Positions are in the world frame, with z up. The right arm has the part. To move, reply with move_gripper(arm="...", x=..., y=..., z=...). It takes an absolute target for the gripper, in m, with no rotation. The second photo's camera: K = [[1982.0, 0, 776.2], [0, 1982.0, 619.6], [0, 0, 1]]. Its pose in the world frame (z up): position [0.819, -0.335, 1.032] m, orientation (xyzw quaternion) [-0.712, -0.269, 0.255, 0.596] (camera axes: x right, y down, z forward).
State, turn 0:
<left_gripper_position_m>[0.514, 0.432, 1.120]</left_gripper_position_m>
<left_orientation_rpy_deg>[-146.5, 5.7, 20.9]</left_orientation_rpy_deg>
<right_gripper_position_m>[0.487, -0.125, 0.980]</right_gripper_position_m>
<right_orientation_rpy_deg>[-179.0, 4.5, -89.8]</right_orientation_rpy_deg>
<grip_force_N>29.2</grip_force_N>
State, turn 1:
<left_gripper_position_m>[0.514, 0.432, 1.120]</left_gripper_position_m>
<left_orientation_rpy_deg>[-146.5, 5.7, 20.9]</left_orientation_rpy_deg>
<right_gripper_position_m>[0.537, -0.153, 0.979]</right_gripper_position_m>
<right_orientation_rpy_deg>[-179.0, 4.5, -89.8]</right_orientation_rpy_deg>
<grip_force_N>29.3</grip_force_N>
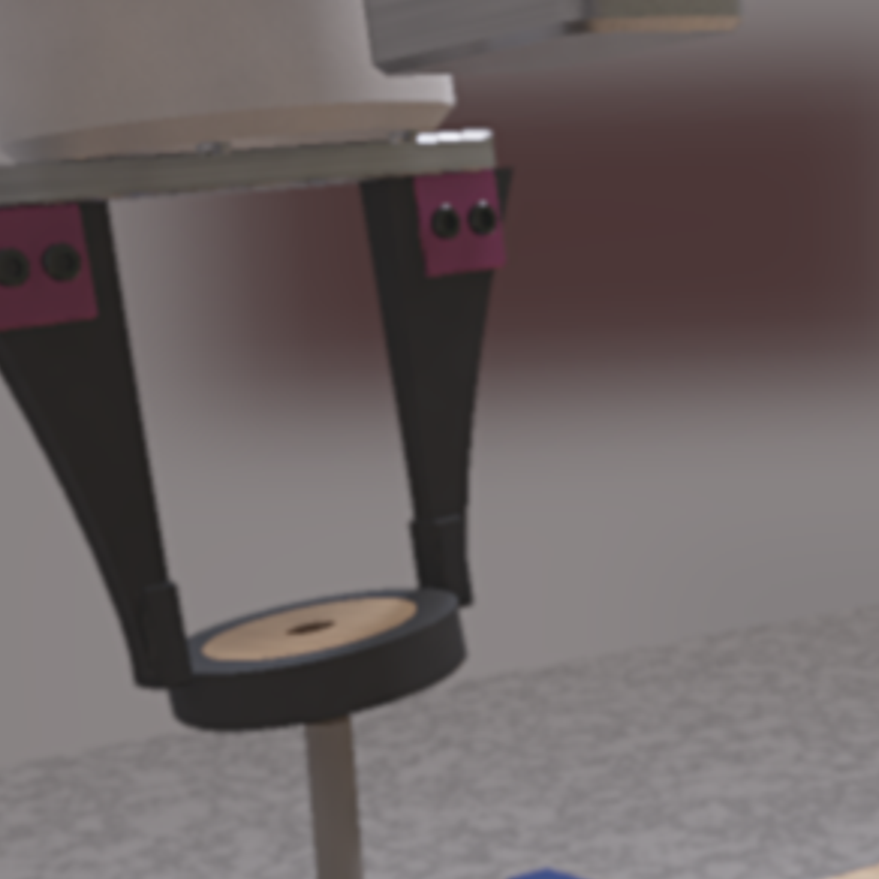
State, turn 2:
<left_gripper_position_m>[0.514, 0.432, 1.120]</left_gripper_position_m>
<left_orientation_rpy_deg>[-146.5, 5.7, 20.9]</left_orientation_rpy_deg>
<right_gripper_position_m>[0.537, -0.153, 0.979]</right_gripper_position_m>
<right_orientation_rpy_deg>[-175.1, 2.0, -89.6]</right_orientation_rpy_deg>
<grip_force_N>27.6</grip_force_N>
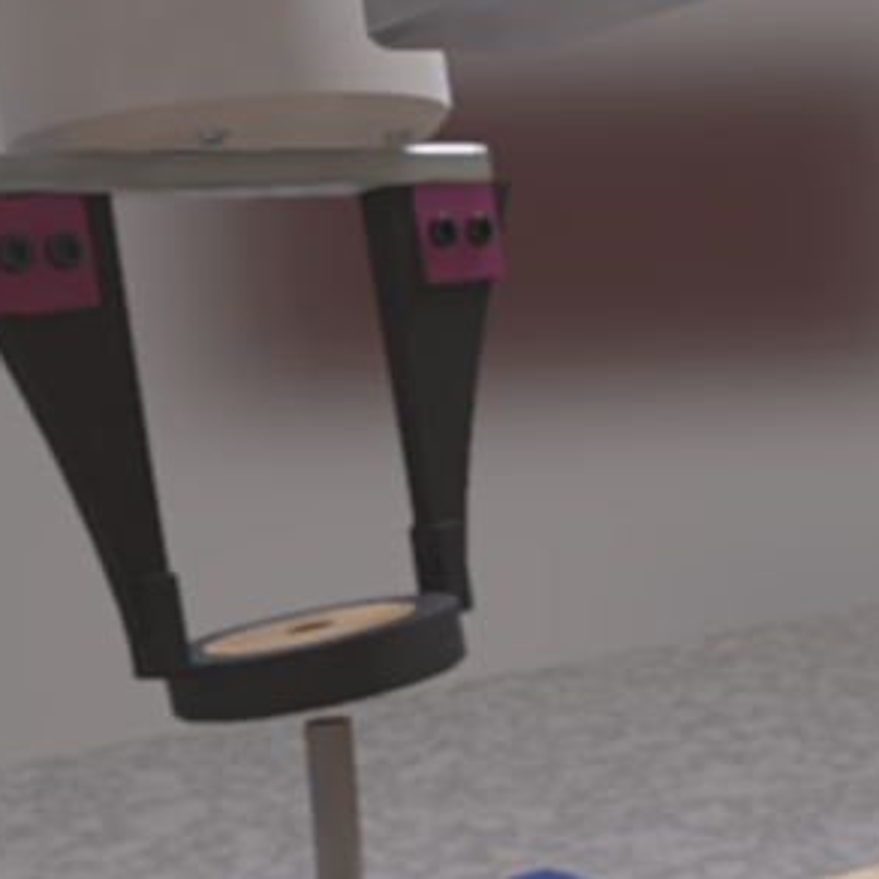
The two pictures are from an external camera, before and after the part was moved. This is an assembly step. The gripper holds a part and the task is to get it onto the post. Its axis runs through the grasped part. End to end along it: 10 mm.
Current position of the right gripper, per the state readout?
[0.537, -0.153, 0.979]
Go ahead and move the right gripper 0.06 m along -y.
move_gripper(arm="right", x=0.537, y=-0.213, z=0.979)
